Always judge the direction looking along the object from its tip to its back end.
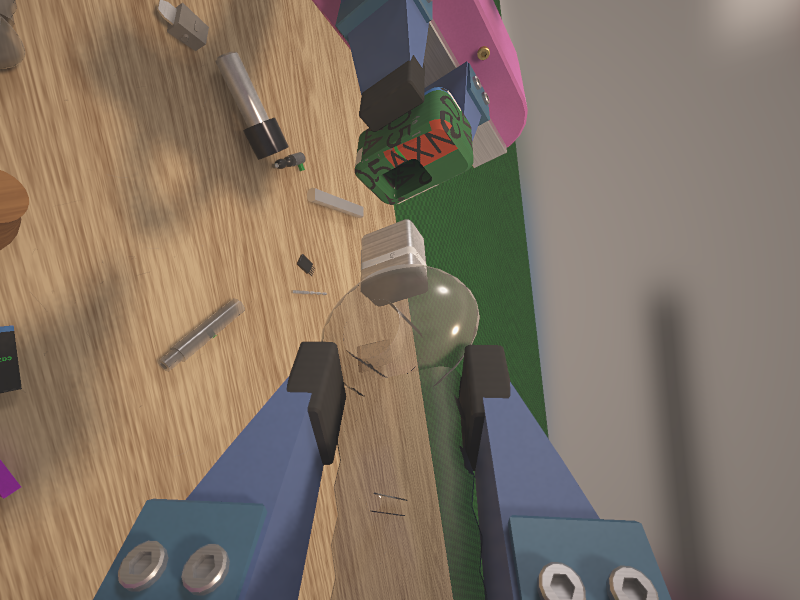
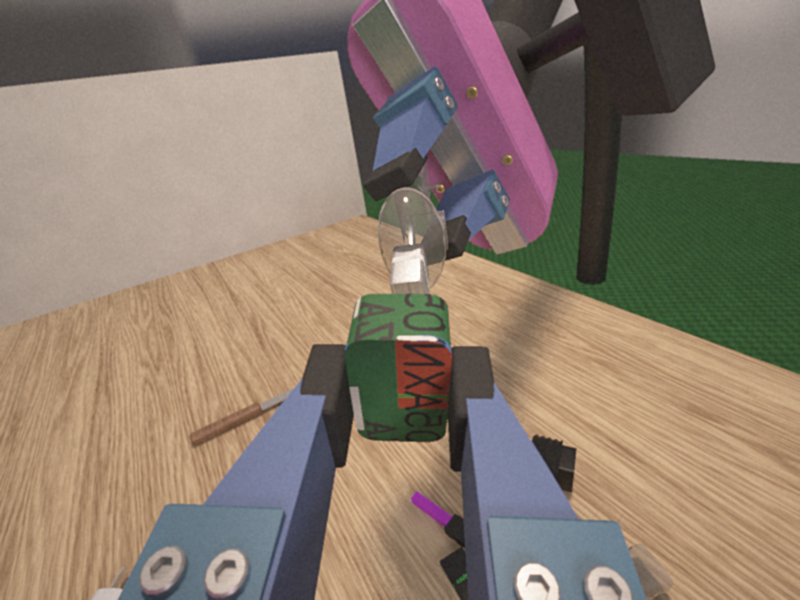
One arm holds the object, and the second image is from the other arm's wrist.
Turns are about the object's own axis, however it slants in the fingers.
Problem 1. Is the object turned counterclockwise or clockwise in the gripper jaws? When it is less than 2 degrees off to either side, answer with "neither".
clockwise
